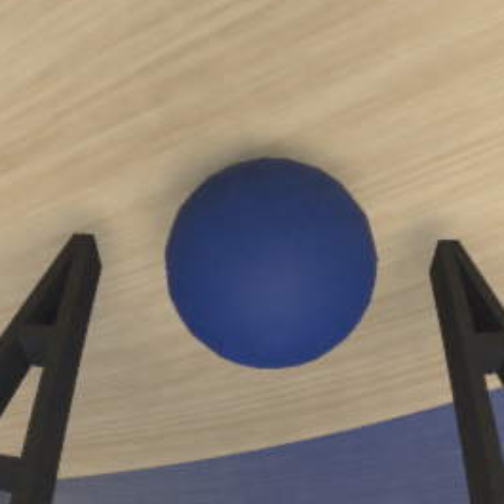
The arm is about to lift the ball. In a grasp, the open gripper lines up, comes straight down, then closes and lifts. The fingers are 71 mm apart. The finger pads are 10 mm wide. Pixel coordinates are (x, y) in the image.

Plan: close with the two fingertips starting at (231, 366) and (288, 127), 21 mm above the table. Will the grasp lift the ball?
Yes
